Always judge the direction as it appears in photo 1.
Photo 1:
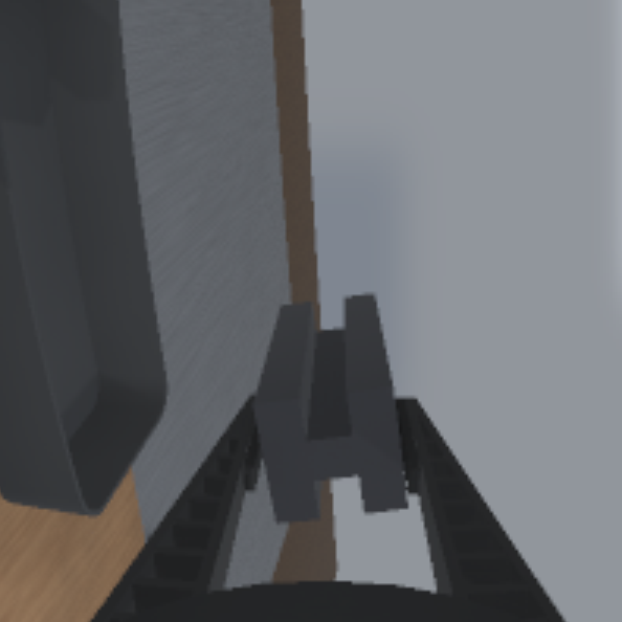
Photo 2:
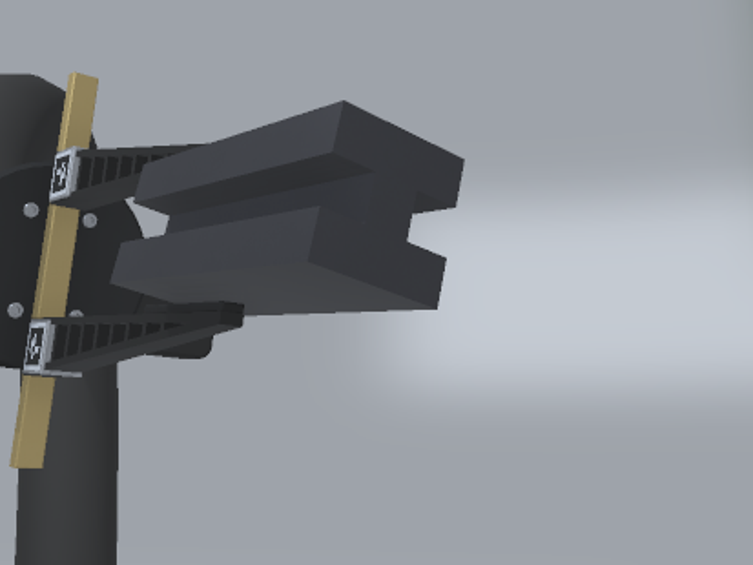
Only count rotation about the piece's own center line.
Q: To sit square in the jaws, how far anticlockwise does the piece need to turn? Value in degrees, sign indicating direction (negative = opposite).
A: -9
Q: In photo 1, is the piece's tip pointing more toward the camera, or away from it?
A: Away
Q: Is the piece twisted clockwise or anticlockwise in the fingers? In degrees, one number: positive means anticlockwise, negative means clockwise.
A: 9
